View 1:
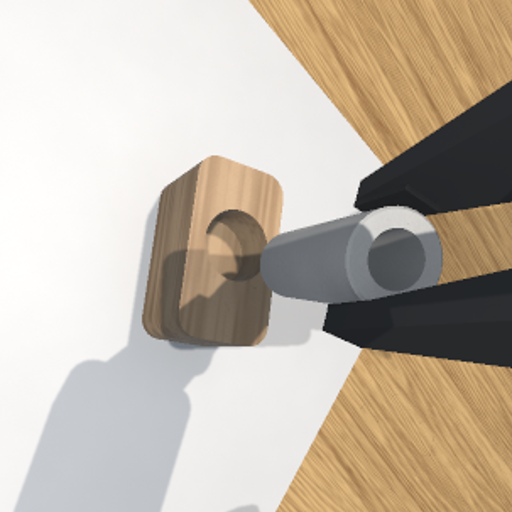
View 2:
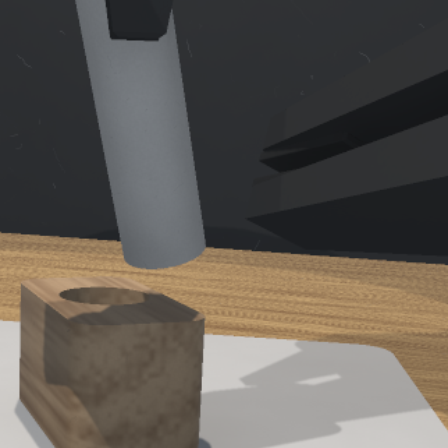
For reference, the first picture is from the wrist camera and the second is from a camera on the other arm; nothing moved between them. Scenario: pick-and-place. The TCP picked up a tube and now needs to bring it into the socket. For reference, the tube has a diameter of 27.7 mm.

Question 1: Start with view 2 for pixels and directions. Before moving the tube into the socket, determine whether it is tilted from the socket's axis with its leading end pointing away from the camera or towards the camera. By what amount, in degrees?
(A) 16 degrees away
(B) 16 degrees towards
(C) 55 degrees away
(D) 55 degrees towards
A
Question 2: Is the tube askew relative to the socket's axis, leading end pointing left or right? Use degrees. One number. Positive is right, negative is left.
11
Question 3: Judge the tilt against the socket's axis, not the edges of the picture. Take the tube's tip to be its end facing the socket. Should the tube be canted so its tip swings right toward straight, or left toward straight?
Left
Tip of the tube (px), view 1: [291, 264]
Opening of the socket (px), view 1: [237, 245]
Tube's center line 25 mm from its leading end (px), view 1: [312, 263]
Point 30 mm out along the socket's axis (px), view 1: [276, 232]
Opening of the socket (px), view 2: [104, 295]
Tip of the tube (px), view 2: [164, 250]
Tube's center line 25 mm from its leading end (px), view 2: [152, 180]
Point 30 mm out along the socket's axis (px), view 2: [107, 207]
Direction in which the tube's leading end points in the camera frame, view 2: [0.19, 0.89, 0.41]
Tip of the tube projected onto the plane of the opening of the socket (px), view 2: [162, 297]
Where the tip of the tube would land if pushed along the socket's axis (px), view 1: [270, 269]
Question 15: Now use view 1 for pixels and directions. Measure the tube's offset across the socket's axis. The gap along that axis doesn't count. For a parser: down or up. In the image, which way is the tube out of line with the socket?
down
